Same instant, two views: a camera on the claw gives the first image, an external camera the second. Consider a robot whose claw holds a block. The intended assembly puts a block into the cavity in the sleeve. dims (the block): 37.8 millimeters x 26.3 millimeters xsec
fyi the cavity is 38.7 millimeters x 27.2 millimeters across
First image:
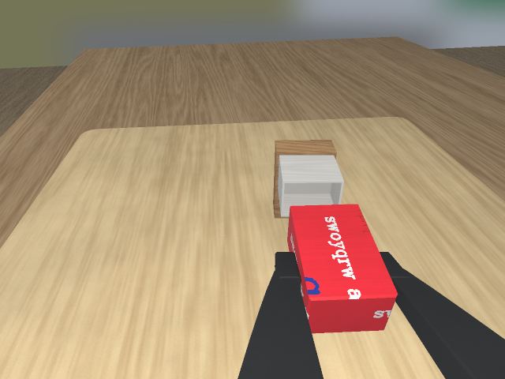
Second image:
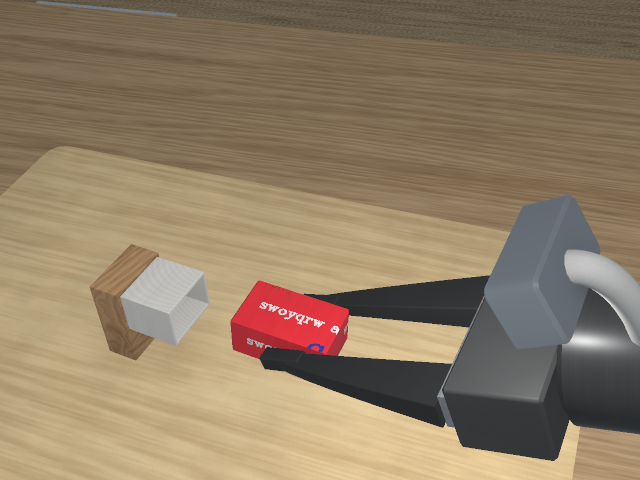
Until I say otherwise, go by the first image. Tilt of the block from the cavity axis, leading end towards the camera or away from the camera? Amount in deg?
towards, 4°

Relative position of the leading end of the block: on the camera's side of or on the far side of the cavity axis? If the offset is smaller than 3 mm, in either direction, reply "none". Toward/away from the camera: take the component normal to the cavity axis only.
camera's side

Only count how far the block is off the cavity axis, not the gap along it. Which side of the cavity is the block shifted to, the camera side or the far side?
The camera side, 14.8 mm.

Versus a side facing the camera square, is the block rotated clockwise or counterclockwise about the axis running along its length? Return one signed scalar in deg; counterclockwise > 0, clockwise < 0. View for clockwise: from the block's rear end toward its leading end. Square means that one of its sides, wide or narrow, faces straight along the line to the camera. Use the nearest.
-19
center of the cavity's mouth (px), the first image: x=311, y=199
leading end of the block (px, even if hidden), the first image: x=321, y=221
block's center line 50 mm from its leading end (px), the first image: x=342, y=293
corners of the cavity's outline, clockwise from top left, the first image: x=284, y=183, x=341, y=182, x=336, y=215, x=282, y=215
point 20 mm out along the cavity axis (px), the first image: x=315, y=216
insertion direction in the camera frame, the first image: [0.00, -0.55, 0.84]
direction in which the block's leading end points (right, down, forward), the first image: [-0.05, -0.60, 0.80]
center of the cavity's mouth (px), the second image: x=190, y=308
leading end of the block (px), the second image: x=244, y=314
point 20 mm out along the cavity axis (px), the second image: x=216, y=317
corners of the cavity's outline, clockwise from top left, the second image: x=203, y=274, x=208, y=303, x=177, y=343, x=170, y=314
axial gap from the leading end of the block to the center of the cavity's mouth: 43.8 mm
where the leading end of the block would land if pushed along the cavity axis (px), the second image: x=185, y=294
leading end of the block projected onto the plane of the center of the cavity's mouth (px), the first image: x=310, y=181
